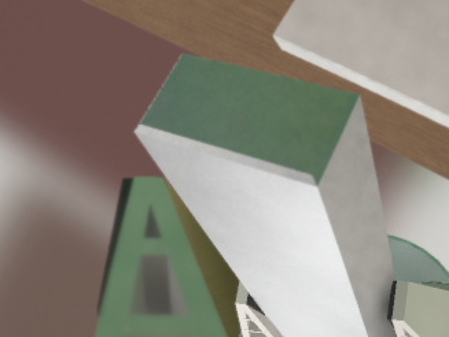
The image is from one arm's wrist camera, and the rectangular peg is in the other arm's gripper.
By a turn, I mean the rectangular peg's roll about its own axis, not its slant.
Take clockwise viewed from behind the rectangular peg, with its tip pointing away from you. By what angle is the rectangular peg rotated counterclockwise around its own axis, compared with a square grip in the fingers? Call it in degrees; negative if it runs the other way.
14
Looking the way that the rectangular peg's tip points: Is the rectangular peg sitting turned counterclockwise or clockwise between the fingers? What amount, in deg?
Counterclockwise, 14 deg
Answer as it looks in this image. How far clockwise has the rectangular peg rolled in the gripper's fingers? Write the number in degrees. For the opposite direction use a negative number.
14
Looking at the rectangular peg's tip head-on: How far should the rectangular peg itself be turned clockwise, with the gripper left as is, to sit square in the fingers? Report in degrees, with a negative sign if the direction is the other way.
-14
